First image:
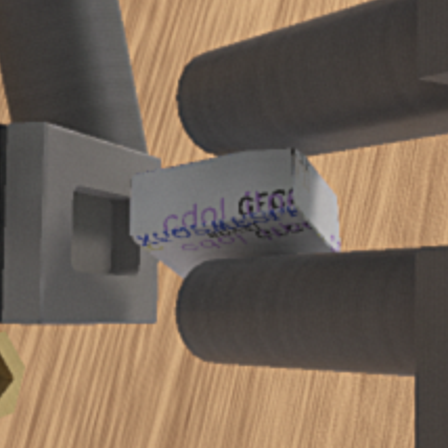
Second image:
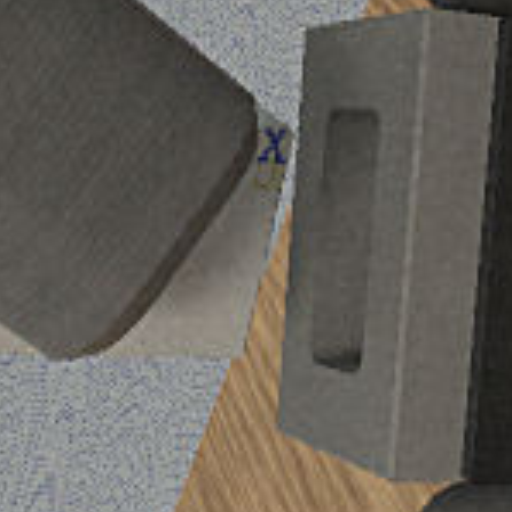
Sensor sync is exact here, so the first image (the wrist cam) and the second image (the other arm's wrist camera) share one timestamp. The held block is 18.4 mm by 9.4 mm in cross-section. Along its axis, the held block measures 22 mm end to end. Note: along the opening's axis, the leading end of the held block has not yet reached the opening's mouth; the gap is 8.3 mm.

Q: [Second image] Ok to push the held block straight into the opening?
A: No. Tilt the held block's tail end 11° away from the viewer, pivoting on its leading end. Twist it 18° anticlockwise, as seen from its tail end. Then slide it straight in.

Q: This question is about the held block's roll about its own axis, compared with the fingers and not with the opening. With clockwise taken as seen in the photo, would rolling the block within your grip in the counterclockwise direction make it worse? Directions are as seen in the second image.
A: No

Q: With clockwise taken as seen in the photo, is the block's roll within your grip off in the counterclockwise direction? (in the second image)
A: No

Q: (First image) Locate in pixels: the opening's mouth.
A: (108, 233)

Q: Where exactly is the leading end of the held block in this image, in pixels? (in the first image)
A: (161, 231)

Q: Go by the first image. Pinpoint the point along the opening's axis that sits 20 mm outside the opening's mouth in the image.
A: (242, 234)

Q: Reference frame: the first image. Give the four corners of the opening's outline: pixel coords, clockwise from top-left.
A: (73, 183), (141, 199), (139, 276), (70, 271)

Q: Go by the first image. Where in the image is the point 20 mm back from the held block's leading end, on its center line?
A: (300, 204)

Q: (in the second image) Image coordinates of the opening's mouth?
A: (343, 239)

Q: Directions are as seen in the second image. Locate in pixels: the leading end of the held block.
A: (241, 226)

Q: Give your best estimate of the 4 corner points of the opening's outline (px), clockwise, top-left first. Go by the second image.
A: (327, 108), (381, 106), (360, 377), (308, 361)

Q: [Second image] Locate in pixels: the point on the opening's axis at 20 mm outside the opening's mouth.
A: (86, 220)

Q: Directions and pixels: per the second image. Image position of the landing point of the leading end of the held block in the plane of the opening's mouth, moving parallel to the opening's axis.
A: (344, 234)

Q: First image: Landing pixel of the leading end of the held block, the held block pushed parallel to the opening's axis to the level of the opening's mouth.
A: (106, 231)
